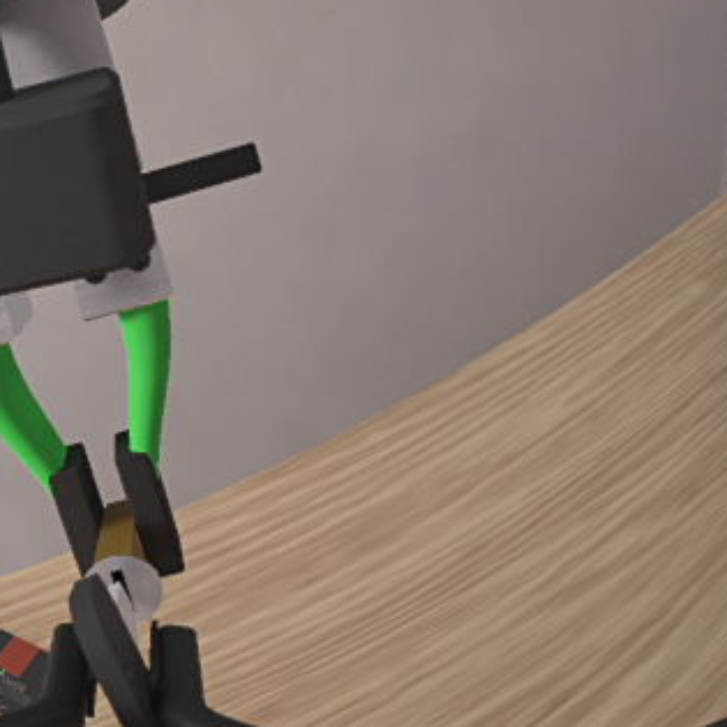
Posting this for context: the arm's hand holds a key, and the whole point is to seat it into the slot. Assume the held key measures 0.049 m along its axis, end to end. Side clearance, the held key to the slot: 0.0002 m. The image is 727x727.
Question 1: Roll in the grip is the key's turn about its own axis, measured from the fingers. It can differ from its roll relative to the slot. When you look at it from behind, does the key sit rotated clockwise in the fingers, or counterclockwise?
counterclockwise
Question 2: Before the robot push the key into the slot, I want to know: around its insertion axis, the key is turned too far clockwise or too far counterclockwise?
Too far counterclockwise
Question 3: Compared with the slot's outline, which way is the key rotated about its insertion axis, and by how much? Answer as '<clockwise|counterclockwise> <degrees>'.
counterclockwise 9
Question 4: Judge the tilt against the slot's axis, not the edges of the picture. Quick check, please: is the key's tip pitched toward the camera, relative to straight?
No
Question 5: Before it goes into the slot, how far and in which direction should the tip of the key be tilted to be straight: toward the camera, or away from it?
11° toward the camera
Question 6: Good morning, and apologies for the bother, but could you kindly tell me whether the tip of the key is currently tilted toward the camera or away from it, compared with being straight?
Away
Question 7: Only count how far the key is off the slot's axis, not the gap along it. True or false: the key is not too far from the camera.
False
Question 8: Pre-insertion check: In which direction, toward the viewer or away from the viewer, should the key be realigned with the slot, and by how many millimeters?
Toward the viewer, 1.2 mm
